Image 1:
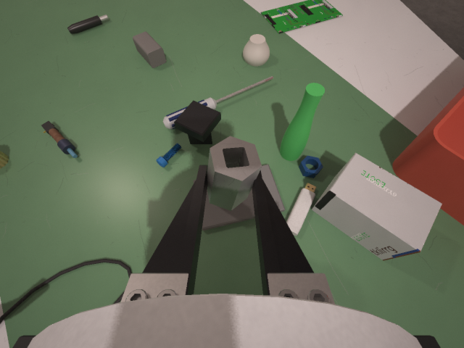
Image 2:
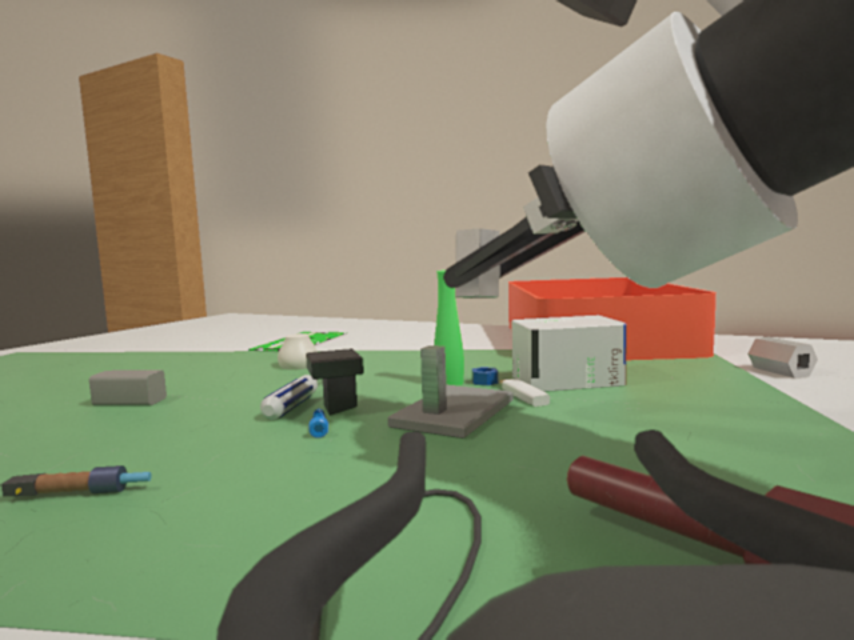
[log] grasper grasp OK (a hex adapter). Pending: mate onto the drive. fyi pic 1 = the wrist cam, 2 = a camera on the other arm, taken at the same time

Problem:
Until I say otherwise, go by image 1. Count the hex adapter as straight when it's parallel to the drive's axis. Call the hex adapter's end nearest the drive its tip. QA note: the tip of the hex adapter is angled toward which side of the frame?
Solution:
Left
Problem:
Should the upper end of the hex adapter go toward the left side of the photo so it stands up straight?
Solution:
Yes
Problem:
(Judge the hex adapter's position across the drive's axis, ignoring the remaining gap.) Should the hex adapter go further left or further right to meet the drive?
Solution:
left
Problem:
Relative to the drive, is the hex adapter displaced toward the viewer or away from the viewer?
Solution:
Toward the viewer
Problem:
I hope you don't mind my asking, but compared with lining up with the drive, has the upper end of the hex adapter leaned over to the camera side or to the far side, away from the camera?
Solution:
Far side
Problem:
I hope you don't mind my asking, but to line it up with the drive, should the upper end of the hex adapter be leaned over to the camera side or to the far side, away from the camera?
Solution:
Camera side
